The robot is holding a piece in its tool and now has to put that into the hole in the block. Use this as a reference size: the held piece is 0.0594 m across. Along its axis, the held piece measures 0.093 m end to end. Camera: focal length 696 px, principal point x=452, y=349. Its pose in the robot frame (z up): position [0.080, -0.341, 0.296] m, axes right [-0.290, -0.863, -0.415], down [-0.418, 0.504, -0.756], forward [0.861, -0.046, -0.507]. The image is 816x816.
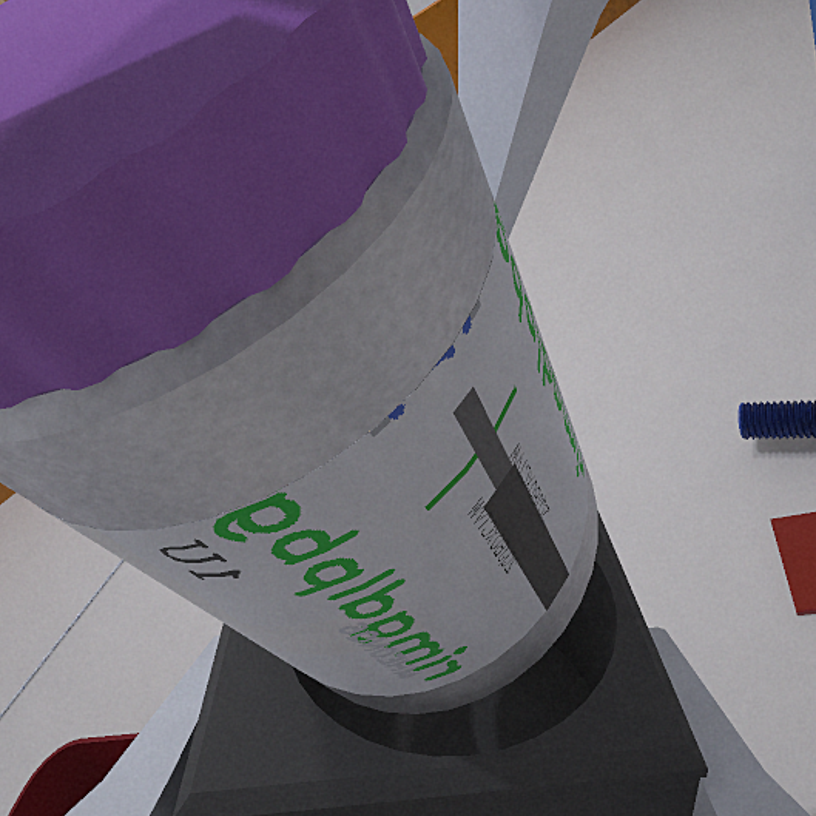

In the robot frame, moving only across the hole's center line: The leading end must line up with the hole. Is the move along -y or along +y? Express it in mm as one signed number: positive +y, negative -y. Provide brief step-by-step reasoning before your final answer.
Move right ≈ 2.8 mm, along [-0.25, -0.88, -0.40]
Move farther from the camera ≈ -1.5 mm, along [0.97, -0.23, -0.11]
y: 2.8 × -0.88 + -1.5 × -0.23 = -2.1 mm
Answer: -2.1
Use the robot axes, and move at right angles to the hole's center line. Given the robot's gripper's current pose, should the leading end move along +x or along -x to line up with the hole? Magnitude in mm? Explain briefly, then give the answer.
Move right ≈ 2.8 mm, along [-0.25, -0.88, -0.40]
Move farther from the camera ≈ -1.5 mm, along [0.97, -0.23, -0.11]
x: 2.8 × -0.25 + -1.5 × 0.97 = -2.2 mm
Answer: 2.2 mm -x
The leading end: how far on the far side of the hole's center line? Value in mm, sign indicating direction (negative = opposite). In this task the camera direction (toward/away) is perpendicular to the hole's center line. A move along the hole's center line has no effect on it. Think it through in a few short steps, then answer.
Leading end at x=433, y=534, hole at x=450, y=599
Gap along the axis ≈ 14.4 mm
Pushed straight in, it lands at x=435, y=594
Its miss has a component of 6.0 px farther from the camera
Scale that way ≈ 4.06 px/mm
Offset = 6.0 / 4.06 = 1.5 mm
Answer: 1.5
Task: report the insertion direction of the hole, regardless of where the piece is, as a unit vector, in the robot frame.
[0.00, 0.42, -0.91]
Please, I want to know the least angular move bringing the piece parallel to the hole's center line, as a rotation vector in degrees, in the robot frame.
[23, 14, 7]
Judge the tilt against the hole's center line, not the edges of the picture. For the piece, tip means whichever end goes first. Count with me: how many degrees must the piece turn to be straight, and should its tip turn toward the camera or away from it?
22 degrees, toward the camera.
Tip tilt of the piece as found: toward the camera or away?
As found, the tip is tilted 22° away from the camera.
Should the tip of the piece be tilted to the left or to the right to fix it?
The tip should be tilted to the left.
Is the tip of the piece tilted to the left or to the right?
The tip is tilted to the right.
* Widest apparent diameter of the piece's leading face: 318 px
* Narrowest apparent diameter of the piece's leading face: 269 px
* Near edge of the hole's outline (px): x=458, y=756
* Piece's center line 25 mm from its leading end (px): x=378, y=463
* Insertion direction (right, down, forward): [0.02, 0.90, 0.44]
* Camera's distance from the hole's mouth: 13.8 cm
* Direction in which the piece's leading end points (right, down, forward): [0.31, 0.62, 0.72]
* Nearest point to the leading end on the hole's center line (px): x=449, y=539
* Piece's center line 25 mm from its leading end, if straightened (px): x=428, y=414
